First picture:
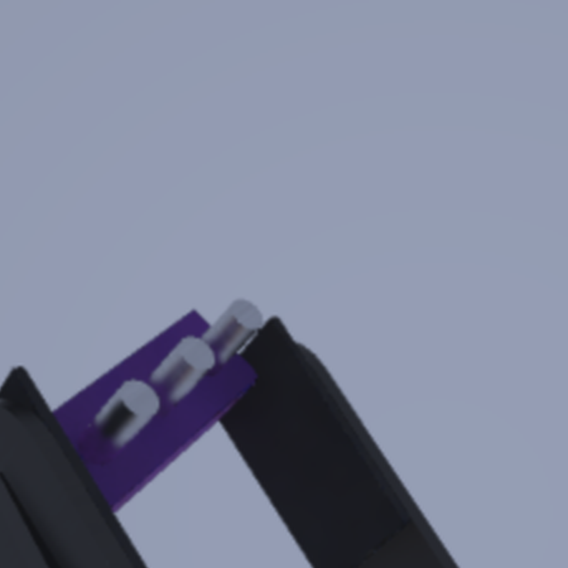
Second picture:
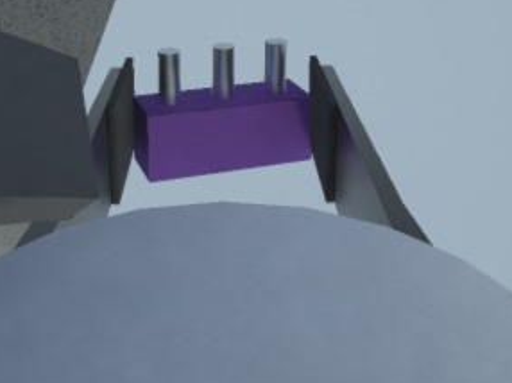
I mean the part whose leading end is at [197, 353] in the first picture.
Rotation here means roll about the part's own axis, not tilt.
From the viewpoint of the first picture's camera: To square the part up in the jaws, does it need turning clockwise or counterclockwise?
Clockwise
